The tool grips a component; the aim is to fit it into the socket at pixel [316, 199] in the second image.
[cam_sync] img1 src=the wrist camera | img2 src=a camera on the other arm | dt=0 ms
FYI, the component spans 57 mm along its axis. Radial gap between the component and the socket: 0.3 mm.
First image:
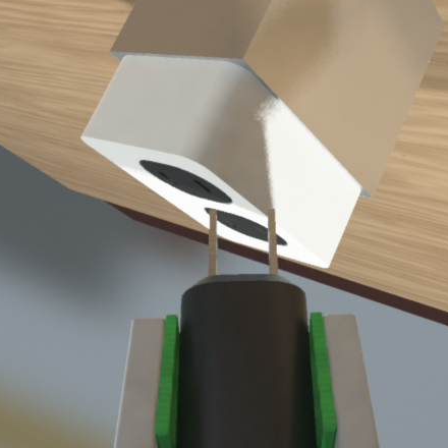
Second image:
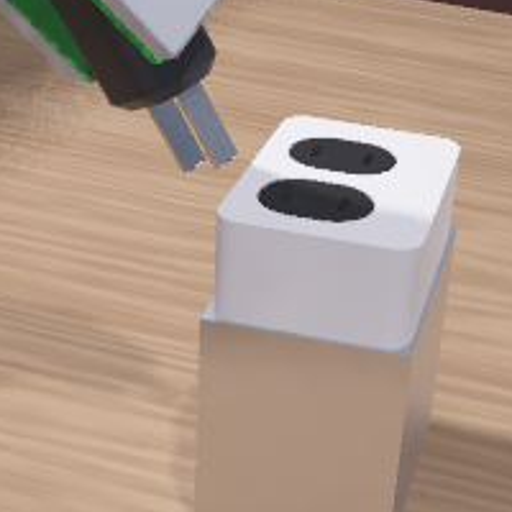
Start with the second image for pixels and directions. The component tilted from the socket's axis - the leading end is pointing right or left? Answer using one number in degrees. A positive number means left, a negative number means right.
-30.5
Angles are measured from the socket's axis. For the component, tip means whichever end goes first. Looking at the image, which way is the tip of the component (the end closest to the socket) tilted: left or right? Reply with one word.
right
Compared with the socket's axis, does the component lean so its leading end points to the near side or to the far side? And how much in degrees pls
7.0 deg to the near side
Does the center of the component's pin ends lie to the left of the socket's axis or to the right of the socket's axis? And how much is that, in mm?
23.5 mm left
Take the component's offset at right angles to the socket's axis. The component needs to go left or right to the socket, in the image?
Right
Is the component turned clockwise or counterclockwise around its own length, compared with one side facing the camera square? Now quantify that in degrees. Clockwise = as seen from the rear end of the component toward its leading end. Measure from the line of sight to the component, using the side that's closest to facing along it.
31.5 deg counterclockwise
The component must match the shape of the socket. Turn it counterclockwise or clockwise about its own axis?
Counterclockwise
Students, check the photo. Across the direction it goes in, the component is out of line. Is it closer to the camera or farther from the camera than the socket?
Farther
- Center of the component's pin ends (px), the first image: (242, 215)
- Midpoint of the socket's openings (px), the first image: (185, 182)
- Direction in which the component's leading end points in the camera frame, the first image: [-0.02, -0.84, 0.54]
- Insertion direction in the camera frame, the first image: [0.41, -0.89, 0.22]
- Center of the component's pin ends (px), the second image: (211, 164)
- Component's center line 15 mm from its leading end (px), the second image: (177, 104)
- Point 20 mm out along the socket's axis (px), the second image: (322, 113)
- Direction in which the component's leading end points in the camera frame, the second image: [0.44, 0.82, 0.36]
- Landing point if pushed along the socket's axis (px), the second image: (210, 185)
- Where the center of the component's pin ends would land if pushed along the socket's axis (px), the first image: (251, 195)
